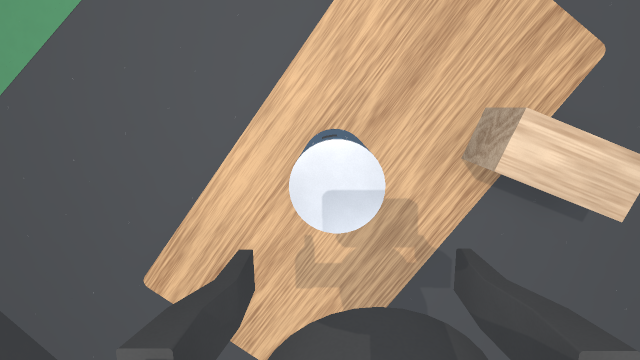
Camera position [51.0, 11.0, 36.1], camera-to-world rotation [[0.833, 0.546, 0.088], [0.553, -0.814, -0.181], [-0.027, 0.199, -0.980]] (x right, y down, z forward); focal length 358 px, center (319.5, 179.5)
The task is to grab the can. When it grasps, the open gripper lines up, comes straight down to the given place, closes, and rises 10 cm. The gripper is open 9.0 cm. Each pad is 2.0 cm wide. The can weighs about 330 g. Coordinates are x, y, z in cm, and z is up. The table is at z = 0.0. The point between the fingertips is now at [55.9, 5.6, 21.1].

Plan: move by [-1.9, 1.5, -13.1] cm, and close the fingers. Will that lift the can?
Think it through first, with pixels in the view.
Open fingertips: [277, 170] and [391, 169]
Their height above the table: 8.0 cm
Way in: clear.
The fingers overlap it by 4.2 cm from their tips.
Width at the pads: 6.5 cm
Once gripped, the pads press on it head-on.
Weight: about 330 g
Center of mass: [335, 171], 0.5 cm horizontally from the middle of where it's gripped
The pads can hold that.
Answer: Yes.
